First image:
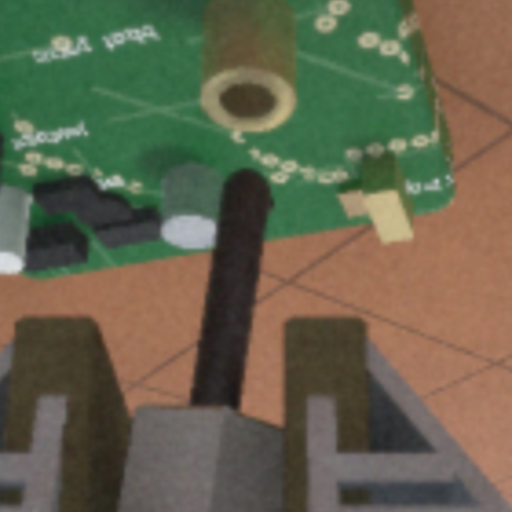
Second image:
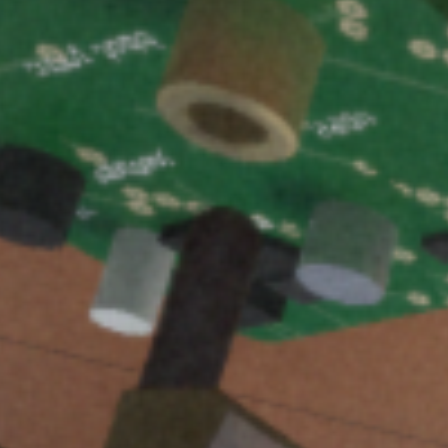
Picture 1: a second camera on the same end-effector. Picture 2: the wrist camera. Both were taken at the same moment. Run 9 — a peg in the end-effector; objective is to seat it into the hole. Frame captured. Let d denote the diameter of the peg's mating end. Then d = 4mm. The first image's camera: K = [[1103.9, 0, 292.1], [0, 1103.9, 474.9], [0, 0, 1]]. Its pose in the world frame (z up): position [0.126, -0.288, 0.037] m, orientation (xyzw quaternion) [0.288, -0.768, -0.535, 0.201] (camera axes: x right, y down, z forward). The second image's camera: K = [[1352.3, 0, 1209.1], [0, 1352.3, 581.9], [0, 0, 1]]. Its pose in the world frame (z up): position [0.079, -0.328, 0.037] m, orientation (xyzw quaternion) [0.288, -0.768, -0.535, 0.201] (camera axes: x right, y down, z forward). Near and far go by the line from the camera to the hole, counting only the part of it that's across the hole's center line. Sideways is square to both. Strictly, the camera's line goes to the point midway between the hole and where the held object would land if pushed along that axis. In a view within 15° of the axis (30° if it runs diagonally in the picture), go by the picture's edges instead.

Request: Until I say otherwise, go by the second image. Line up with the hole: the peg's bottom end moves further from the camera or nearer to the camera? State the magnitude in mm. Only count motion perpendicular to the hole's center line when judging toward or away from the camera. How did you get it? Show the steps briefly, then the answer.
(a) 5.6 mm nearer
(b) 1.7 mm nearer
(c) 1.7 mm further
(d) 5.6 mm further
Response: The second image: tip at (234, 210), hole at (226, 128)
The first image: tip at (249, 171), hole at (247, 105)
Let g be the gap along the axis, d the offset away from the second image's camera, and s the offset to the right in the second image
s ≈ 1.6 mm
In the second image it looks 4.9 mm out along the axis: 0.86 g + 0.52 d = 4.9
In the first image it looks 0.2 mm across the axis (right is positive): -0.62 d + 0.79 s = 0.2
Solving: g = 4.7 mm, d = 1.7 mm
Final answer: b

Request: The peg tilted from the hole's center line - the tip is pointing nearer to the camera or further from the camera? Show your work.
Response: If it were straight, the peg would be seen about 61° from end-on
It's seen about 72° from end-on
Its rear end leans 72 - 61 = 11° further from the camera, so its tip points nearer to the camera
Final answer: nearer

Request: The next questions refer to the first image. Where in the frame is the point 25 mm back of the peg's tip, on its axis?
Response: (205, 467)

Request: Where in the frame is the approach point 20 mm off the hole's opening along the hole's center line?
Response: (244, 325)

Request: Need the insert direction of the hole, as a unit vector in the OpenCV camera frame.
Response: [0.00, -0.94, 0.35]

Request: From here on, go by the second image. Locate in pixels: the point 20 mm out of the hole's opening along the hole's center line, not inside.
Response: (143, 398)

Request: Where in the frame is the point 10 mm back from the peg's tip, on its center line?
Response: (190, 349)

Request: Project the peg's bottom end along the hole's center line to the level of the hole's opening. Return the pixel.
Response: (252, 151)

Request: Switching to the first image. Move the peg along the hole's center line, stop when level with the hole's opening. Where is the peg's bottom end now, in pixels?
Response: (250, 123)

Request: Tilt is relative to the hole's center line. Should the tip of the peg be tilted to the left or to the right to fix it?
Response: The tip should be tilted to the left.

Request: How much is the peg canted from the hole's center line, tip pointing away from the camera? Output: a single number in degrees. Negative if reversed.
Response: -8
